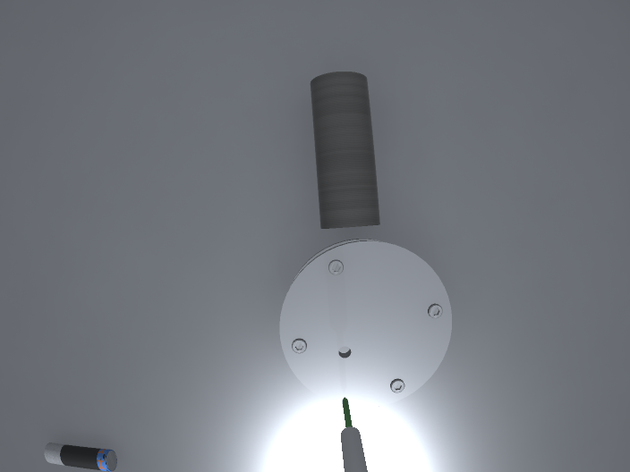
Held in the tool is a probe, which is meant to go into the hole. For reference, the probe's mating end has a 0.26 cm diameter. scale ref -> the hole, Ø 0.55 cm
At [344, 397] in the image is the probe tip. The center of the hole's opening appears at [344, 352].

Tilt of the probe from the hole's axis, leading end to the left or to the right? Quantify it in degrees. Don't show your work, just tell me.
0 degrees
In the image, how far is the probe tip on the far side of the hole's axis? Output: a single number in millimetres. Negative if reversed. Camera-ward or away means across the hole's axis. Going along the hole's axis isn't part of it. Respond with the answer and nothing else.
+21
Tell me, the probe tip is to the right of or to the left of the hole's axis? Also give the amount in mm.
left, 4 mm
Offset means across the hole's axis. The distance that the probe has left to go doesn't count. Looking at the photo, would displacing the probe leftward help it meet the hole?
No
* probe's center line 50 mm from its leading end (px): [353, 456]
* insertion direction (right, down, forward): [0.00, 0.00, 1.00]
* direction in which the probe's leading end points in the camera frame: [0.00, 0.00, 1.00]
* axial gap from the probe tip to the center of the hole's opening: 2 mm
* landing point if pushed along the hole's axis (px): [344, 396]
